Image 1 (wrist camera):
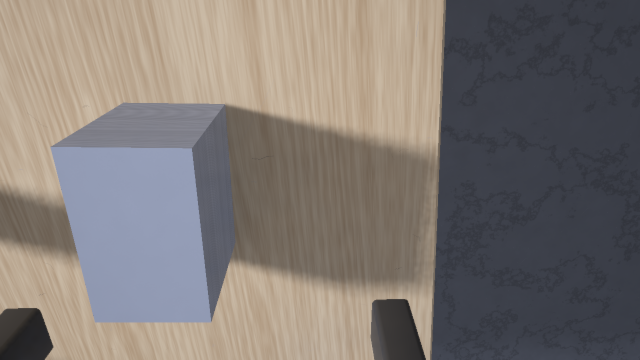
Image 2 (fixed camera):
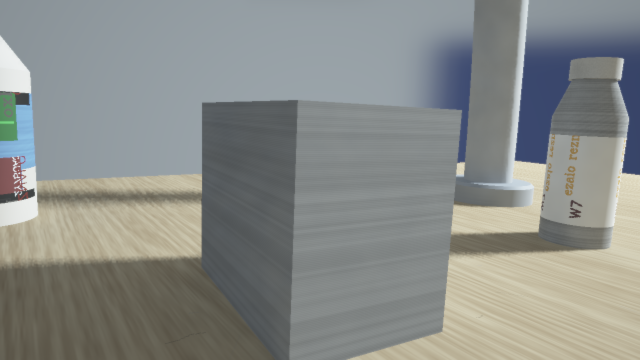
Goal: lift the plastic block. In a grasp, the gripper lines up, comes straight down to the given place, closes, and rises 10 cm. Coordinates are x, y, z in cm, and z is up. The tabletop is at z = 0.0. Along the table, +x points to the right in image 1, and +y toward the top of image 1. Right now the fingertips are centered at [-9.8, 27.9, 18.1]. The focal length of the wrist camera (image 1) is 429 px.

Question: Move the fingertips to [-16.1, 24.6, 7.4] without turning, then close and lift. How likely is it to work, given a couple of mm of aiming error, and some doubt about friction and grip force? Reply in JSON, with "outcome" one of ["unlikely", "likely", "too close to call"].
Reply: {"outcome": "likely"}

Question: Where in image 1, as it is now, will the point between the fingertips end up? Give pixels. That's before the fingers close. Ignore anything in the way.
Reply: [141, 231]

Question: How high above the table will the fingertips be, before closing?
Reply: 7.4 cm
